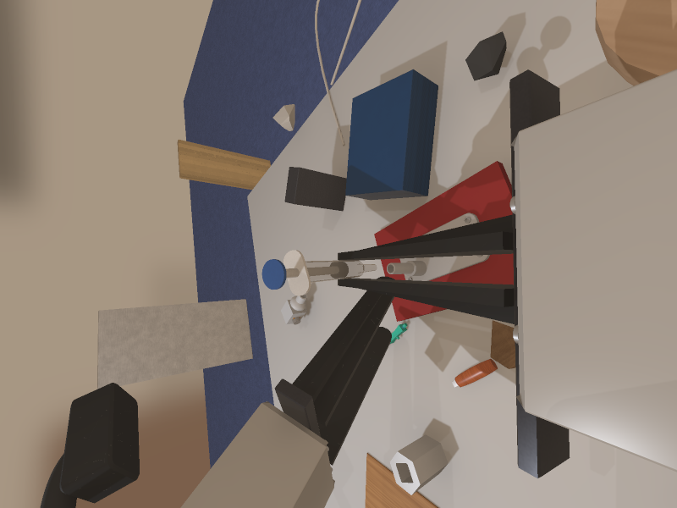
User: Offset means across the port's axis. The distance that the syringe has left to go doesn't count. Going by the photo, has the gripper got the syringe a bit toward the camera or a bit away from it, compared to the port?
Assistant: A bit toward the camera, 2.8 mm.

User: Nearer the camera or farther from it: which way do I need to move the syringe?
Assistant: Farther from it.

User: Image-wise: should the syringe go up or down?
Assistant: Down

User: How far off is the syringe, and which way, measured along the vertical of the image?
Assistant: 1.2 mm toward the top

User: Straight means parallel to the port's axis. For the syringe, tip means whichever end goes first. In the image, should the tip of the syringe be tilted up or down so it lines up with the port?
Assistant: down

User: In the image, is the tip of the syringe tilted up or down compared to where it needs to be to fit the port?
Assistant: up

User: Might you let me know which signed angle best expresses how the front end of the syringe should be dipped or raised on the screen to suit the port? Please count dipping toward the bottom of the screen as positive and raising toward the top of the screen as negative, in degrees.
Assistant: +2°

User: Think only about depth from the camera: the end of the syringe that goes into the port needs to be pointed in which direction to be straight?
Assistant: Toward the camera

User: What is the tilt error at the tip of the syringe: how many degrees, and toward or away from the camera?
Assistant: 19° away from the camera

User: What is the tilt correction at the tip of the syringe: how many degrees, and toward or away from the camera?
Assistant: 19° toward the camera
